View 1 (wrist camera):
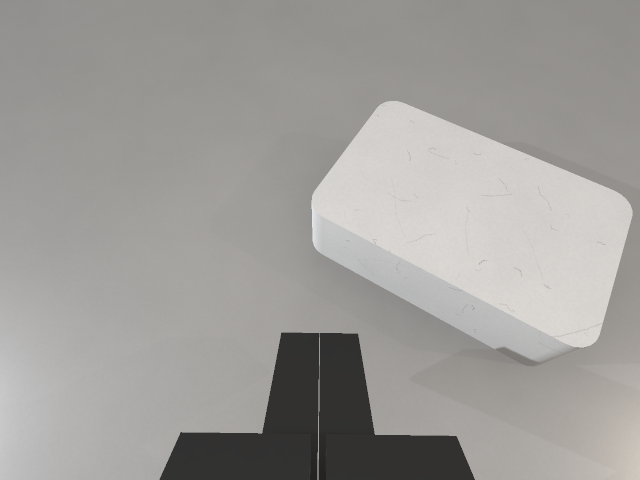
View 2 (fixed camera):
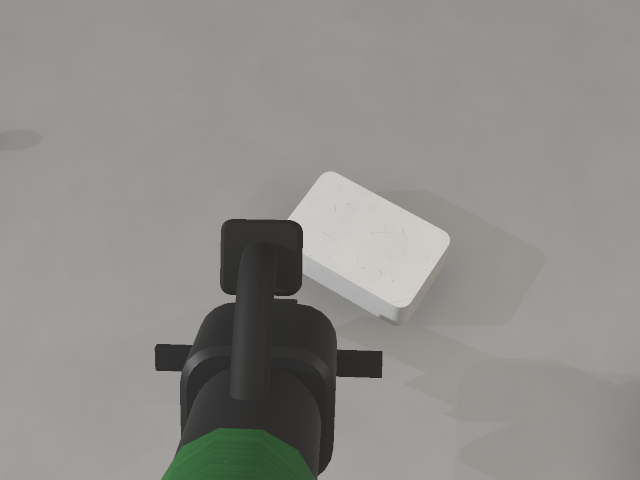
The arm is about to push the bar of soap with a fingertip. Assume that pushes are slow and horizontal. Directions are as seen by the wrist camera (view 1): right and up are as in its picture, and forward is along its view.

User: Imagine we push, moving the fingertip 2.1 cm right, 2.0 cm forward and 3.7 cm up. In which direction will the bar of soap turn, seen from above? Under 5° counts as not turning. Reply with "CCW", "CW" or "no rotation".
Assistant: CW
